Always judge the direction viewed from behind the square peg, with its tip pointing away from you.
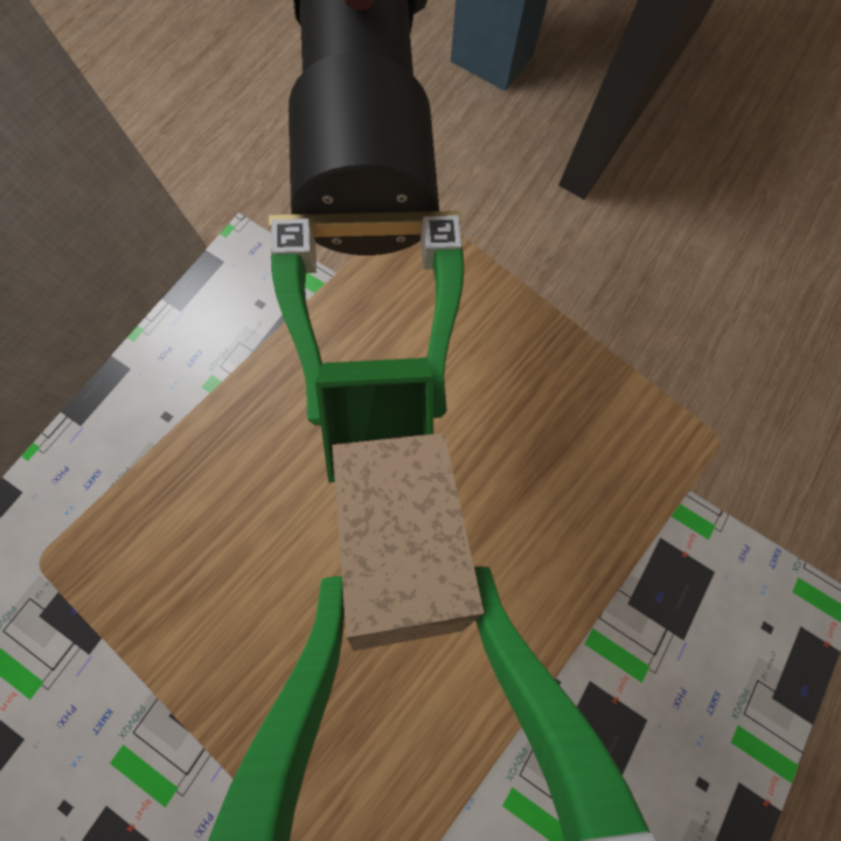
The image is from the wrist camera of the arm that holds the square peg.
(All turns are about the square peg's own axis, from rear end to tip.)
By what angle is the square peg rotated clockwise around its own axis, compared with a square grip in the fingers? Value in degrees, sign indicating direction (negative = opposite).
2
